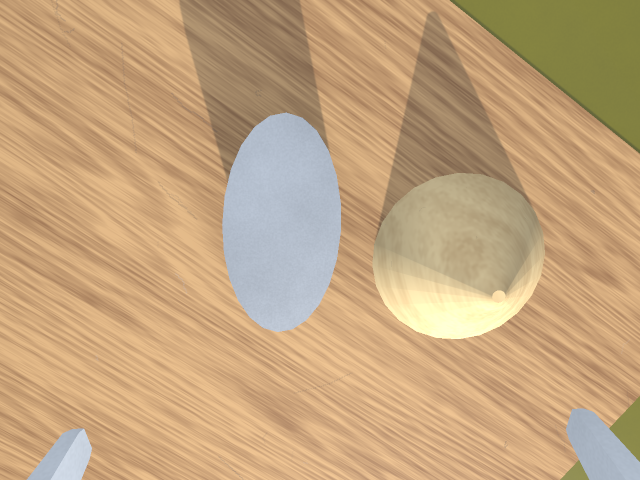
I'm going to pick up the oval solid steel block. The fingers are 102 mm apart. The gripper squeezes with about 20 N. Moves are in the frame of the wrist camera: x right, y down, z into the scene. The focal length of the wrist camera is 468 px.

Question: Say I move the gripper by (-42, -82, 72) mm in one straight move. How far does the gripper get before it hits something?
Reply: All the way
